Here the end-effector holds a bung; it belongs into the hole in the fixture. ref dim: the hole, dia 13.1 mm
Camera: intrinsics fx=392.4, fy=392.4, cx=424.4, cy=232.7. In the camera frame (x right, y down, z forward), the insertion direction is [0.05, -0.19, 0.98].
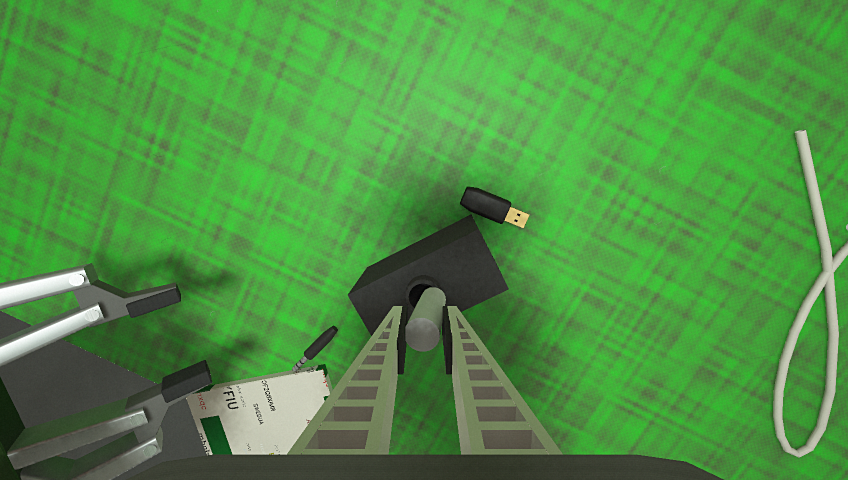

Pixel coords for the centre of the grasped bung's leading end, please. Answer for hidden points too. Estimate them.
[433, 299]
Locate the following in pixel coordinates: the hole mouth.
[423, 297]
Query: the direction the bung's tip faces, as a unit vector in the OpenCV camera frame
[0.14, -0.18, 0.97]
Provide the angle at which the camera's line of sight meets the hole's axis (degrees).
20.3°
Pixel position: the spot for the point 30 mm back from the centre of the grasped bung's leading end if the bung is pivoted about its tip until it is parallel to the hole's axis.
[431, 327]
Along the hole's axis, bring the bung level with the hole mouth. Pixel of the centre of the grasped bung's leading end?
[433, 297]
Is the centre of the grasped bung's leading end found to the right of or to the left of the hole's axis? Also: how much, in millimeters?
right, 4.8 mm
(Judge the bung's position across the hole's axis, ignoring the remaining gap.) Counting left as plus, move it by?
4.8 mm
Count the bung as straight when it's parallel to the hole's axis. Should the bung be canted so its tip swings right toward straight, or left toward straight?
Left
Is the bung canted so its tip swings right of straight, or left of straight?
Right
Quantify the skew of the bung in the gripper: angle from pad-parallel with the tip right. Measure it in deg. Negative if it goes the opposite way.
+7.8
